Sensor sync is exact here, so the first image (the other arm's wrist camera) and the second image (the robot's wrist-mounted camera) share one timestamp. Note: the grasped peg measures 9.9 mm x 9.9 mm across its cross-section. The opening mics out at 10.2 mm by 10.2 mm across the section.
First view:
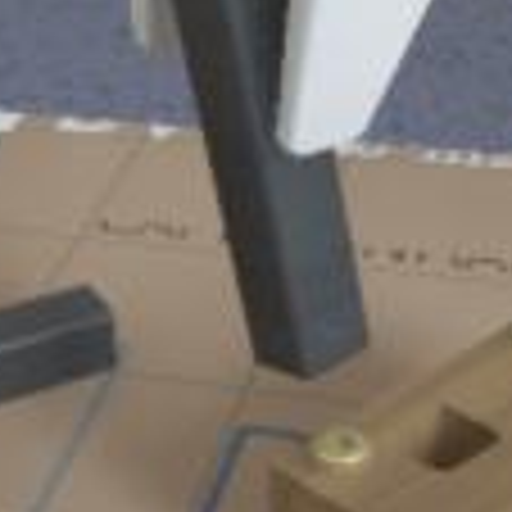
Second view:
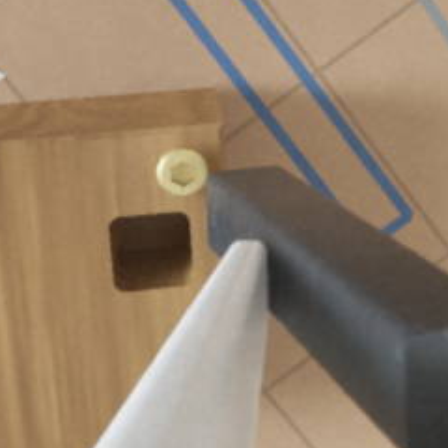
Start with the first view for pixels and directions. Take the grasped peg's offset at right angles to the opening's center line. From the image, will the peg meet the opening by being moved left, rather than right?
No
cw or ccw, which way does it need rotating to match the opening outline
ccw
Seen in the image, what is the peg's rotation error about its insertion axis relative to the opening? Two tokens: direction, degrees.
clockwise 2
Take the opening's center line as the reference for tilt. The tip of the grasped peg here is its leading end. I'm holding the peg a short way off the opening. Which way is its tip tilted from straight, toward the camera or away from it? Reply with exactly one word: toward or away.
toward
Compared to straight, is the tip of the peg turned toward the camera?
Yes
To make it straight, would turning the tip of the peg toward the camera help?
No
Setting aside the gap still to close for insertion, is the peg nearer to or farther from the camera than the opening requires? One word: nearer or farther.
farther
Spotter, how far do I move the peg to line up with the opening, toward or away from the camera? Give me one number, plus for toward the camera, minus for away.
+2.3 mm
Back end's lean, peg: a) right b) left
b
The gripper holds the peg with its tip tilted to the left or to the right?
The tip is tilted to the right.
